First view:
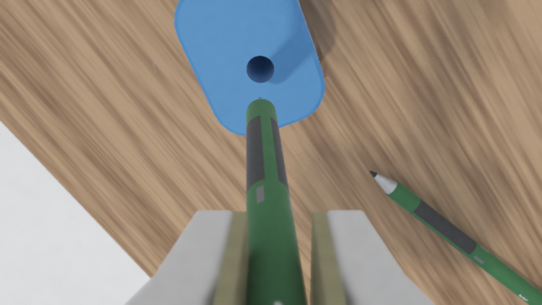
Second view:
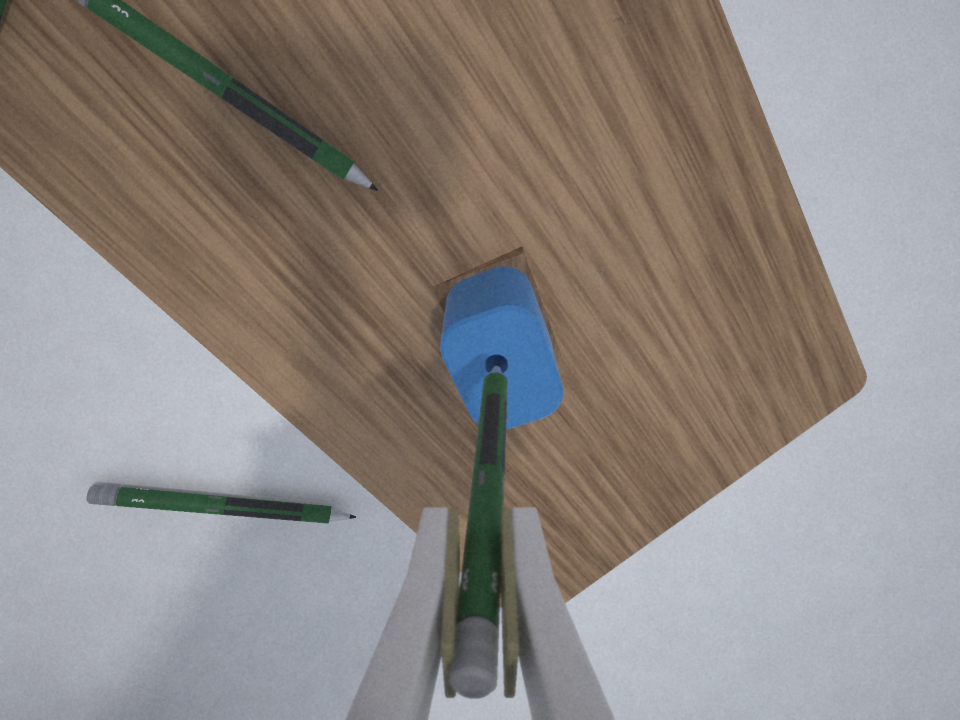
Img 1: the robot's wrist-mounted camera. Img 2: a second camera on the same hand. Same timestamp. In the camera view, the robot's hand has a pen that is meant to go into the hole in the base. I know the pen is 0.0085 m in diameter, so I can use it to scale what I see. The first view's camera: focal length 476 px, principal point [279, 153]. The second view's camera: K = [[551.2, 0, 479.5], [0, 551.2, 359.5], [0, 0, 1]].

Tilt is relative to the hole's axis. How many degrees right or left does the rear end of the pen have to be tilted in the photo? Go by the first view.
4° left.
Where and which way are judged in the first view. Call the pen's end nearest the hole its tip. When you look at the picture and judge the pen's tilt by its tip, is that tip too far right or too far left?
The tip is too far left.
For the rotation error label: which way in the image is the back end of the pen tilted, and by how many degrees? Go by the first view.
Right, 4°
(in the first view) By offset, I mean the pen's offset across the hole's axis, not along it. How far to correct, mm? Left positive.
1 mm
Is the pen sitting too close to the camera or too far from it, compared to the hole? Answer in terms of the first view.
Too far
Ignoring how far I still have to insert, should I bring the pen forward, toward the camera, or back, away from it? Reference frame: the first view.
I should bring it forward.
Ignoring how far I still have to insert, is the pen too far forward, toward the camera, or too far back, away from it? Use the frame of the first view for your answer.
It's too far back.
